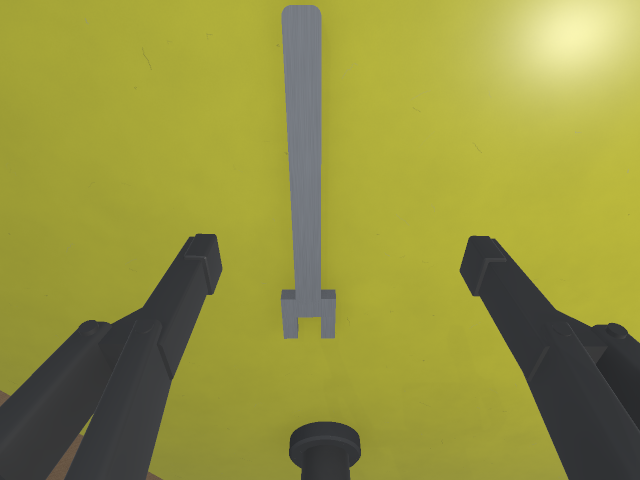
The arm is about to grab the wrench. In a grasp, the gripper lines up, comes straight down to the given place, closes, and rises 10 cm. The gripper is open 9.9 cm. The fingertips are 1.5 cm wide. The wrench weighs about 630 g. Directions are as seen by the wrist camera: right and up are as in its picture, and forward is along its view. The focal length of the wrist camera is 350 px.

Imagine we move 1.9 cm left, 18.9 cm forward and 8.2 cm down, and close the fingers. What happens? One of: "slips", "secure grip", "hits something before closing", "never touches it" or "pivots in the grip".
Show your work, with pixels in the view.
Open fingertips: [256, 332] and [361, 333]
Their height above the table: 0.6 cm
Way in: clear.
The fingers overlap it by 0.6 cm from their tips.
Width at the pads: 4.7 cm
Once gripped, the pads press on it head-on.
Weight: about 630 g
Center of mass: [306, 227], 11.4 cm horizontally from the middle of where it's gripped
That's more twist than the pads can resist.
Answer: pivots in the grip
